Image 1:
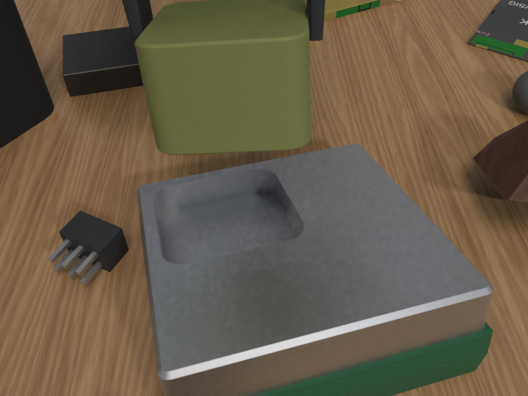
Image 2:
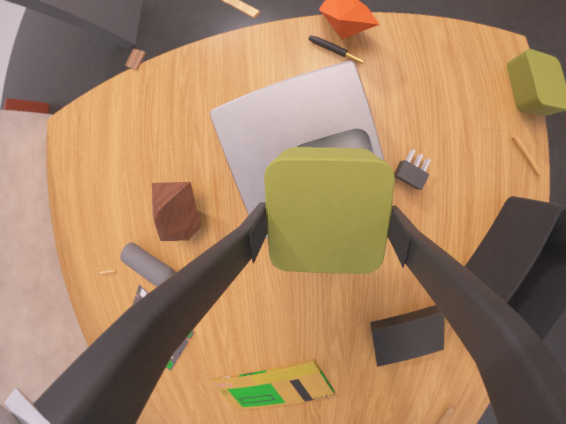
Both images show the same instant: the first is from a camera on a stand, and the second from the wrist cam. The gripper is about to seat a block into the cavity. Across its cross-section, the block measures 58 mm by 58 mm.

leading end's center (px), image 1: [237, 119]
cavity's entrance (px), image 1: [224, 210]
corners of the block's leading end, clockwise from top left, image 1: [181, 95], [305, 88], [309, 149], [155, 156]
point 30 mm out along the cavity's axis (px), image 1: [216, 152]
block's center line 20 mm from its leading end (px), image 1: [232, 71]
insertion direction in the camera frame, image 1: [0.07, 0.83, 0.56]
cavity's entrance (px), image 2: [338, 174]
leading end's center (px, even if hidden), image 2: [327, 195]
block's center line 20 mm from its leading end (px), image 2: [327, 206]
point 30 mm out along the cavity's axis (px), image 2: [342, 184]
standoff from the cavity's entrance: 43.1 mm
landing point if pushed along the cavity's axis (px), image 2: [325, 178]
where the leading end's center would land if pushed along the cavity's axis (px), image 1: [247, 205]
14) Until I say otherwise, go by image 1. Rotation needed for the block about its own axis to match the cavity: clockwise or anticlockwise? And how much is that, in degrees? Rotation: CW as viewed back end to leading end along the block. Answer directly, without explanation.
17 degrees anticlockwise
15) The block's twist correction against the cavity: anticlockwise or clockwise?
The twist correction is anticlockwise.
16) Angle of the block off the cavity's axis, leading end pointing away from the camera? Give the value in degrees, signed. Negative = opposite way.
0
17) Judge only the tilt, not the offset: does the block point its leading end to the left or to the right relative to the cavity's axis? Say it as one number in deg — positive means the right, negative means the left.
0
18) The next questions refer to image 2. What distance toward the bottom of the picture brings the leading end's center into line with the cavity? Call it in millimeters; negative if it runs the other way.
-3.6
